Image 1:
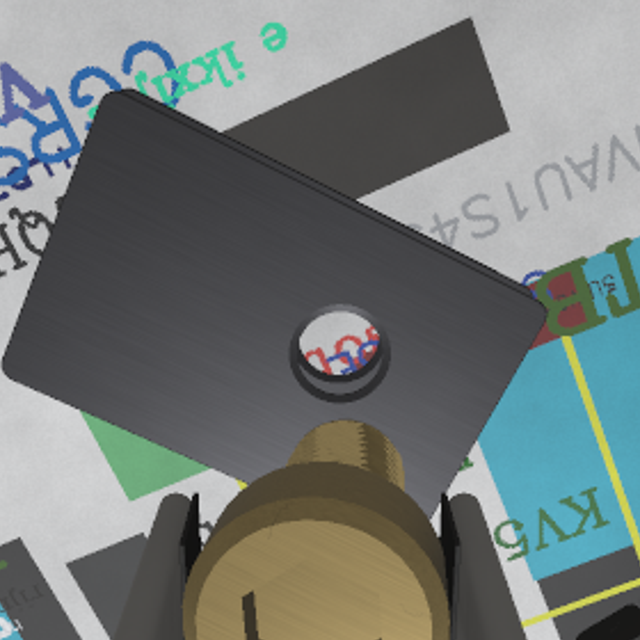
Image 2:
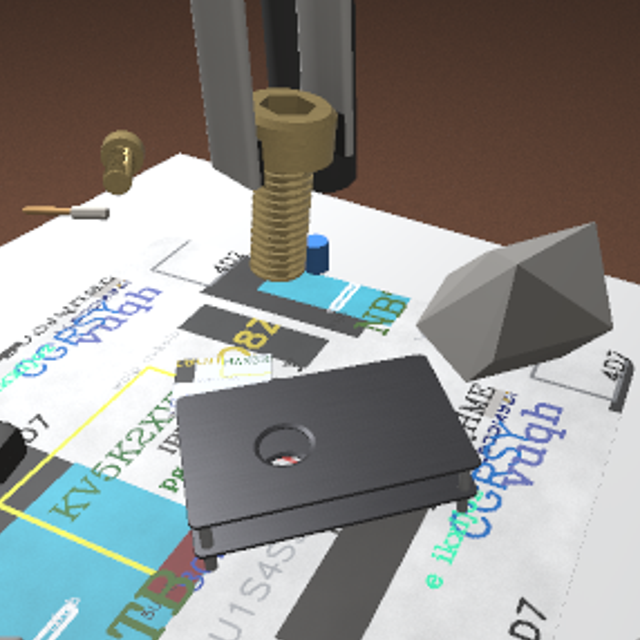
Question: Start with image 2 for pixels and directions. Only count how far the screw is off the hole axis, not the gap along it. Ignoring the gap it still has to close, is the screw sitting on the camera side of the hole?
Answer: Yes

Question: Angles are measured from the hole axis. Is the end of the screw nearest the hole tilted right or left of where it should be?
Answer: left

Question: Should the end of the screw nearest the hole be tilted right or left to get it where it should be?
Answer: right

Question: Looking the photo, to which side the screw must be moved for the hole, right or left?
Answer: Left
